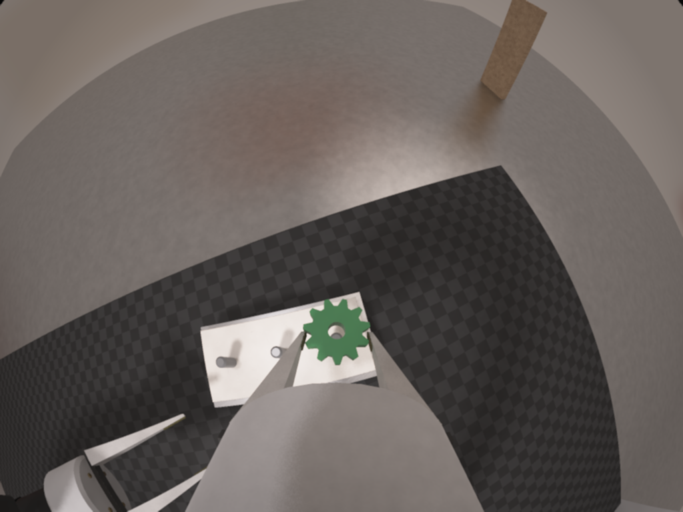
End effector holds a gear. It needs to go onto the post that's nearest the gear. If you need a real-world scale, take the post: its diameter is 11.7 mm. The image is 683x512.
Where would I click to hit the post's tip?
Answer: [336, 338]
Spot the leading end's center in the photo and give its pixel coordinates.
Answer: [336, 333]
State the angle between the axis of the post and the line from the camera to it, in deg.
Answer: 5 degrees
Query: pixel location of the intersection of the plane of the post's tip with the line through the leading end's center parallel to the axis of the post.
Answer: [335, 338]
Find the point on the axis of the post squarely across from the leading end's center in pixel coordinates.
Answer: [336, 333]
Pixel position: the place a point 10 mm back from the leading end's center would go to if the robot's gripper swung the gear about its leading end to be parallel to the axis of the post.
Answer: [336, 332]
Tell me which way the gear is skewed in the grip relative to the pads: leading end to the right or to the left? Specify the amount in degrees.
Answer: left, 2 degrees
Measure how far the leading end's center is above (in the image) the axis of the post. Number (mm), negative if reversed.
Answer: 0
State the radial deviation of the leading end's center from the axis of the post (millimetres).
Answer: 0 mm
